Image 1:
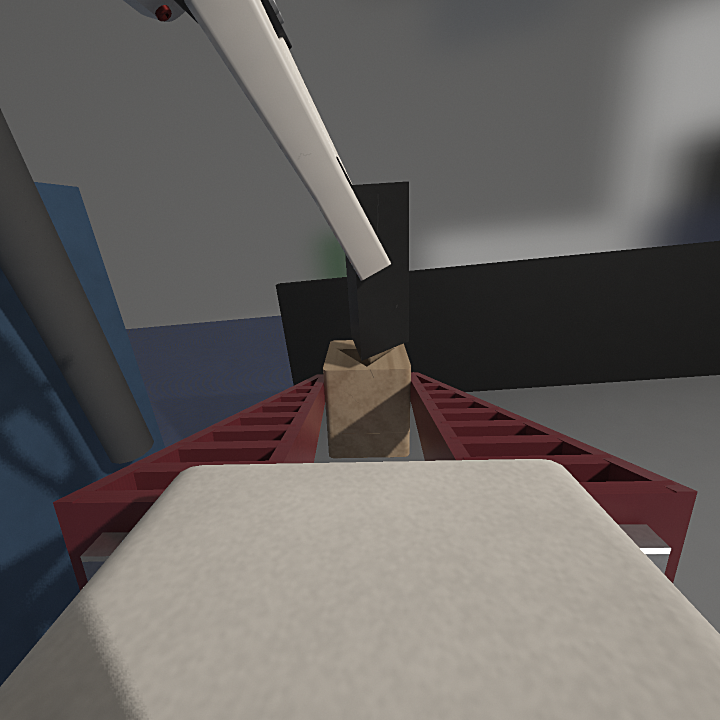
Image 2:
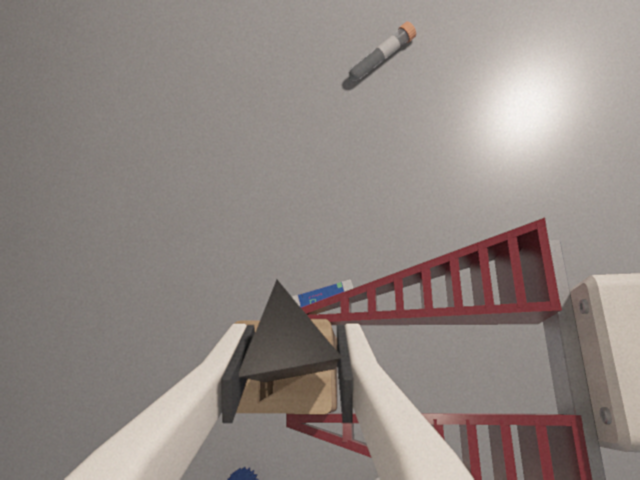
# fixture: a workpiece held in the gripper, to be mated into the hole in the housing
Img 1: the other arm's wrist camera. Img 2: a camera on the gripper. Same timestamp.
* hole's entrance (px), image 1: [366, 353]
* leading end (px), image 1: [373, 345]
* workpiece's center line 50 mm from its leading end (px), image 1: [367, 212]
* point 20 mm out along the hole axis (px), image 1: [365, 306]
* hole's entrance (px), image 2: [280, 365]
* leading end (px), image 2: [297, 355]
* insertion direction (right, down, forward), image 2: [0.09, 0.34, 0.94]
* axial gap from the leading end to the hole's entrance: 6 mm
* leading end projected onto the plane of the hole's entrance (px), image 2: [299, 356]
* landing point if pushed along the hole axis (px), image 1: [374, 358]
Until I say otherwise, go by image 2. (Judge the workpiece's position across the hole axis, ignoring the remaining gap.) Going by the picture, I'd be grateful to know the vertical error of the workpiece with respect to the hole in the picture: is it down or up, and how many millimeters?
Up, 3 mm
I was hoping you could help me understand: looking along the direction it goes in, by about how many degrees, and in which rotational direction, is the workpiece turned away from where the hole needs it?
20° clockwise
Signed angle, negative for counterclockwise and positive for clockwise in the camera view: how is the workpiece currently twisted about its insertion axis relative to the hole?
20°
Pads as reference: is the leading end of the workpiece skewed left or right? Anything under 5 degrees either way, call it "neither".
neither
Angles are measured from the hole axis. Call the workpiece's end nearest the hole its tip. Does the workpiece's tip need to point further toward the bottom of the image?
Yes
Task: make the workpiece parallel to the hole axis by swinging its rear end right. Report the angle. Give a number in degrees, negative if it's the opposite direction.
-5
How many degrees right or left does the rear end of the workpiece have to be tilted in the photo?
5° left.
